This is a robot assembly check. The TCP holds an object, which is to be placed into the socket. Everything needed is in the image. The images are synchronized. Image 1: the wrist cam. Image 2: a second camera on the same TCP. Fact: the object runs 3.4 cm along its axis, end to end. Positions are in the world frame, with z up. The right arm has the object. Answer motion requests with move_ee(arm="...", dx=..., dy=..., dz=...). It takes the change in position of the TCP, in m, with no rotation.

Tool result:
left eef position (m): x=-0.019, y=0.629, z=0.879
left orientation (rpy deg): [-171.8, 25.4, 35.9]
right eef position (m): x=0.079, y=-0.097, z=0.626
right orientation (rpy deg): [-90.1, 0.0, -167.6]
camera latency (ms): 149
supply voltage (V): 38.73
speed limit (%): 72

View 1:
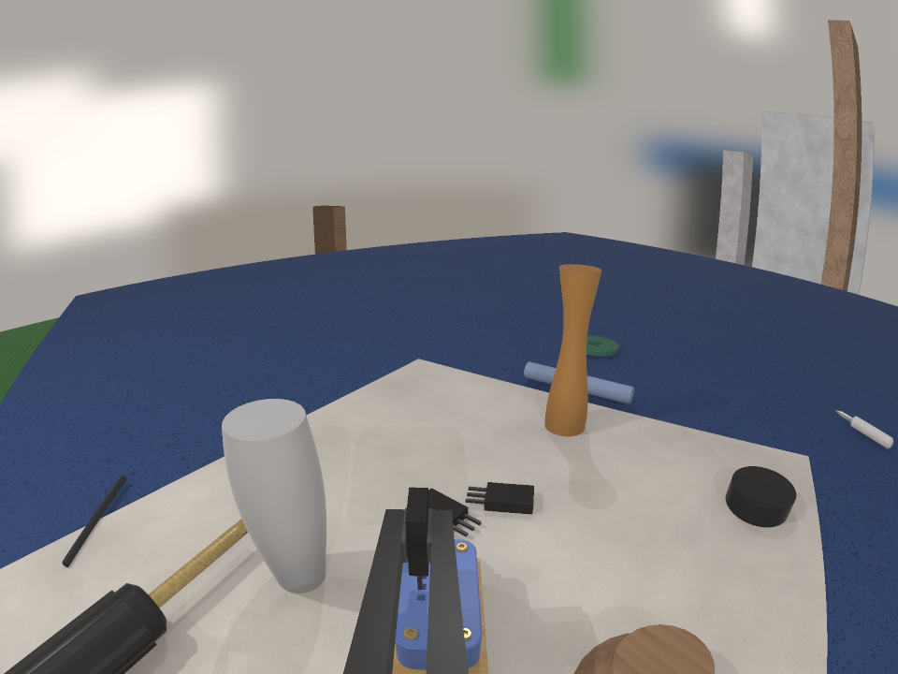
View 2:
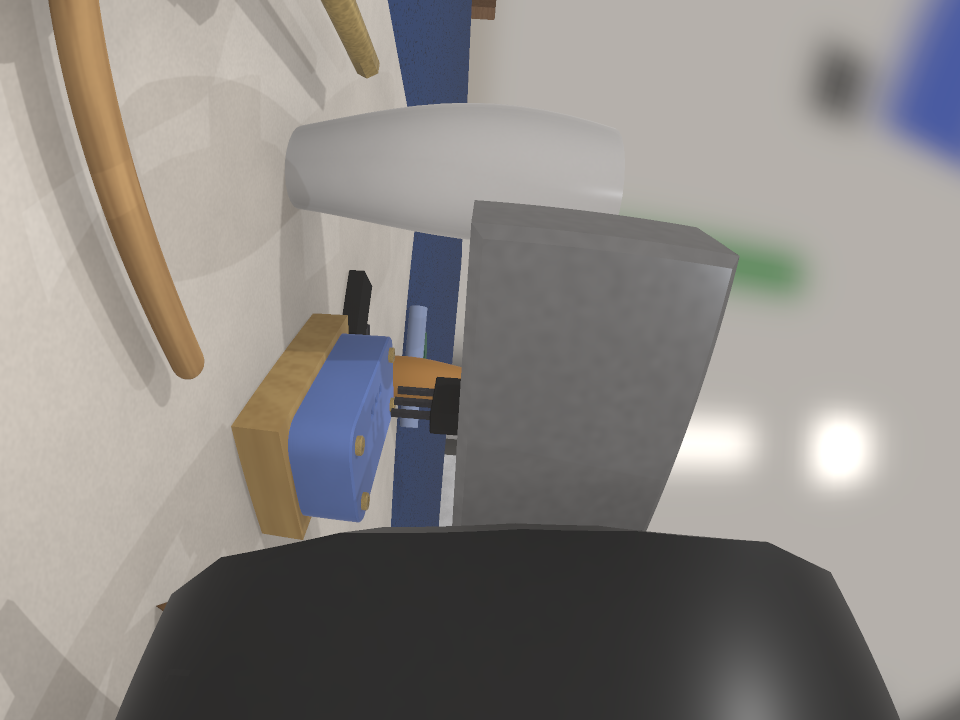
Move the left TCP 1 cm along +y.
move_ee(arm="left", dx=0.000, dy=0.010, dz=0.000)
